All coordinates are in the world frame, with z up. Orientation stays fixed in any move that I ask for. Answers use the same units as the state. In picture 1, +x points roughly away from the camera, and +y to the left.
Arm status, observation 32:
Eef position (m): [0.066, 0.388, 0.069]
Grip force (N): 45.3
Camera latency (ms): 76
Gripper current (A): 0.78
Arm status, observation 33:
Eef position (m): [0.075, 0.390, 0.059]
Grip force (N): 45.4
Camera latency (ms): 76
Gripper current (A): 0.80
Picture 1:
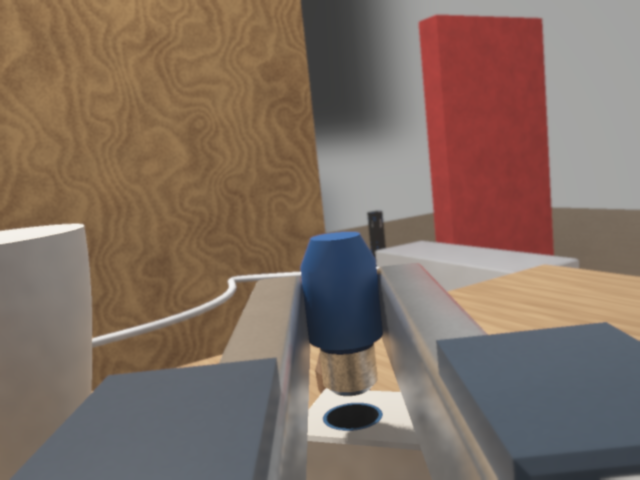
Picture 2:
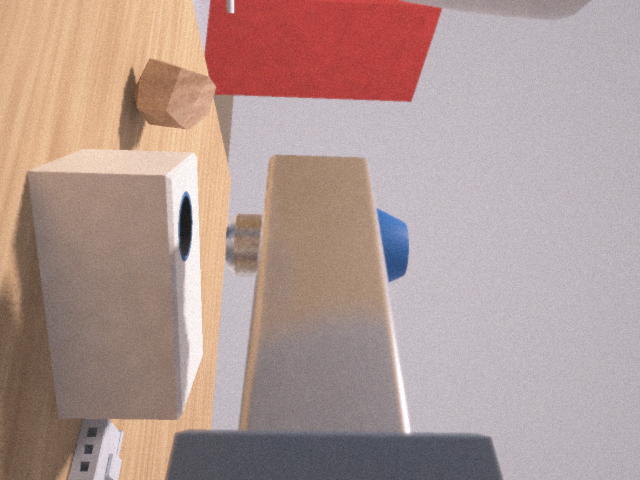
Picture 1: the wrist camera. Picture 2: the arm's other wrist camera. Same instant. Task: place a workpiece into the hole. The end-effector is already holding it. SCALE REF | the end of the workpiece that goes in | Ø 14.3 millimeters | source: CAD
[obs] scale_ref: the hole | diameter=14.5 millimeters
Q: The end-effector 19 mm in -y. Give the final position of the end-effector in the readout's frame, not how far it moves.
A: [0.075, 0.371, 0.059]

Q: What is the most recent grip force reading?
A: 45.4 N
